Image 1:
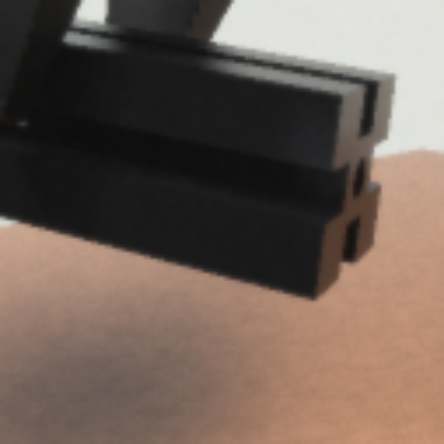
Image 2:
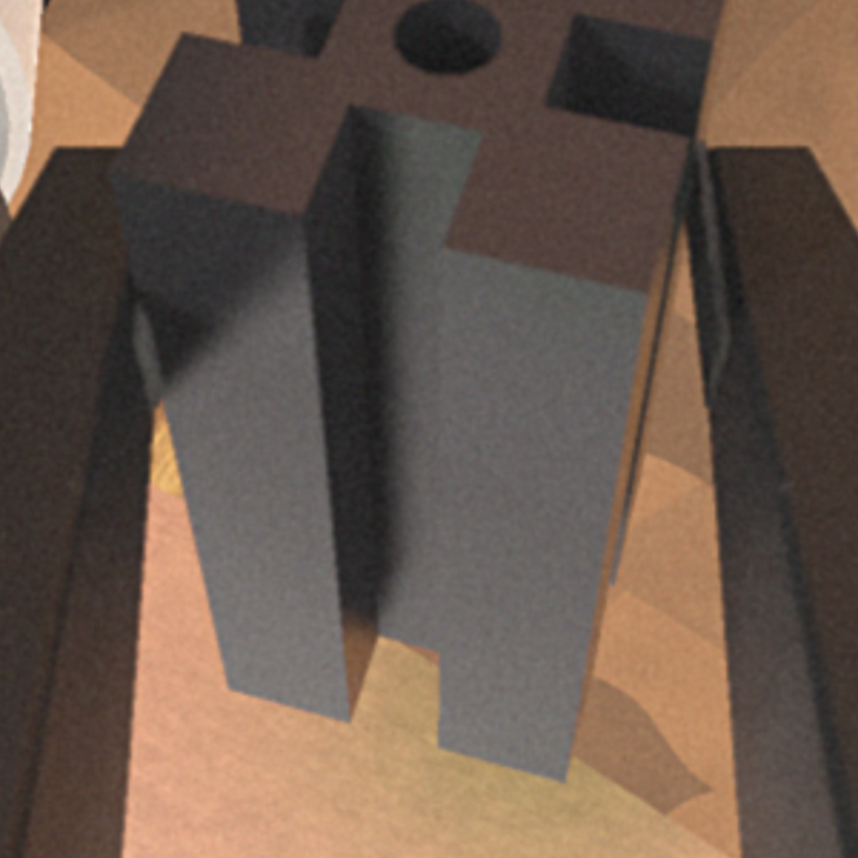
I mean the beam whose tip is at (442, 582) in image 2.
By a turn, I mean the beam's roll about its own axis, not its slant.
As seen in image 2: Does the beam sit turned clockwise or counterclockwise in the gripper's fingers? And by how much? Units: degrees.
clockwise, 16.0°

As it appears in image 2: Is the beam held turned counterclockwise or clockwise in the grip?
clockwise

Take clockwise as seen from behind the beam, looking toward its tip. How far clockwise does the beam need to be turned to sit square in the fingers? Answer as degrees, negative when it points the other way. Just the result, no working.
-16.0

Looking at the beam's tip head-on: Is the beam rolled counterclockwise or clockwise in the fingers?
counterclockwise
